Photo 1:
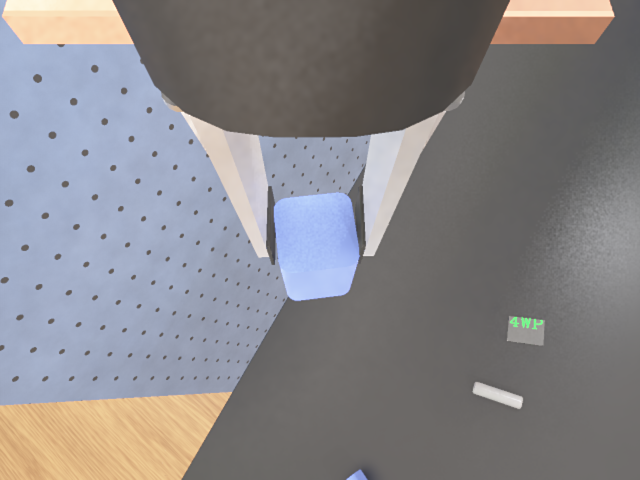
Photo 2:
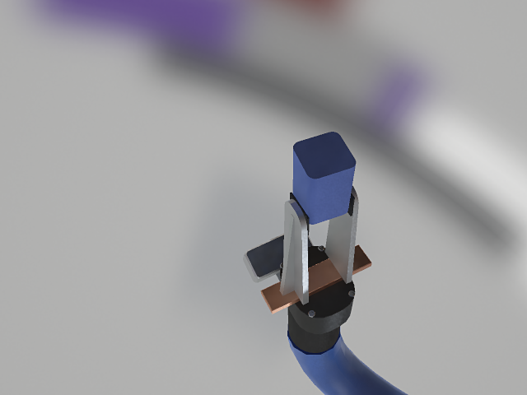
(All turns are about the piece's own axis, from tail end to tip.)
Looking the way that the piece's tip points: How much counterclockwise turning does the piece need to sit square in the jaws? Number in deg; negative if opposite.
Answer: -6

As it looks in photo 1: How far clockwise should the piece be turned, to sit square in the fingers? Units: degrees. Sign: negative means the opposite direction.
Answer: 6

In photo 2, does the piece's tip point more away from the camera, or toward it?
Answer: toward

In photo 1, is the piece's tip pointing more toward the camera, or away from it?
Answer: away
